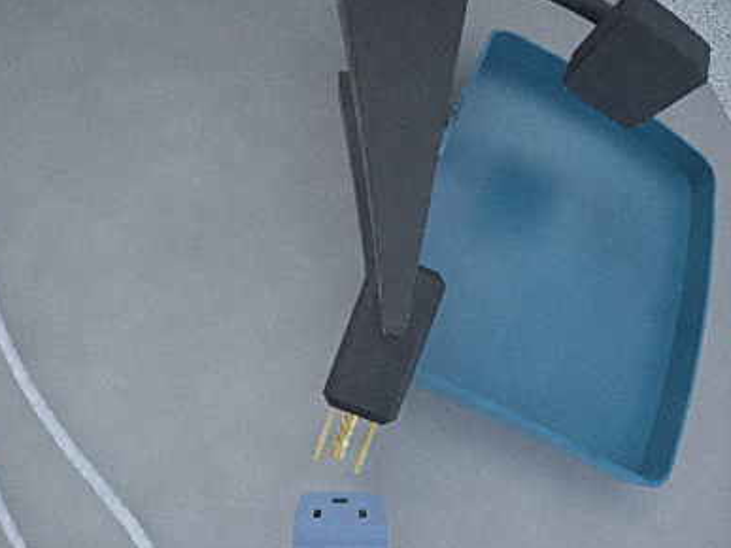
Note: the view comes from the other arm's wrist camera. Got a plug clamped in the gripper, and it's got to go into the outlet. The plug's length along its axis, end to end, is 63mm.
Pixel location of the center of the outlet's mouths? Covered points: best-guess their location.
[340, 507]
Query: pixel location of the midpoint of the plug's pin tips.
[335, 461]
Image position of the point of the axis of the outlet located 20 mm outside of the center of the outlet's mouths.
[340, 440]
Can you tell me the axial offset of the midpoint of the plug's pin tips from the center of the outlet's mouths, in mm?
10.7 mm
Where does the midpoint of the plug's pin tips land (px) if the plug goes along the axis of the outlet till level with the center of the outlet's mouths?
[335, 494]
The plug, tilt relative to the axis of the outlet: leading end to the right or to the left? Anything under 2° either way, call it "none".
left
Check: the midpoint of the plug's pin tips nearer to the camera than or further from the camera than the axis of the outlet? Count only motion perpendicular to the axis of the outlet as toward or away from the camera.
further
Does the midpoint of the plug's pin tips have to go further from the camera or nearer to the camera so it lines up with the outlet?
nearer
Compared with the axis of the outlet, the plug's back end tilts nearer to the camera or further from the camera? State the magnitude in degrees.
further, 1°
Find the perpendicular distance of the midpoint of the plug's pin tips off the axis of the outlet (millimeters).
12.0 mm
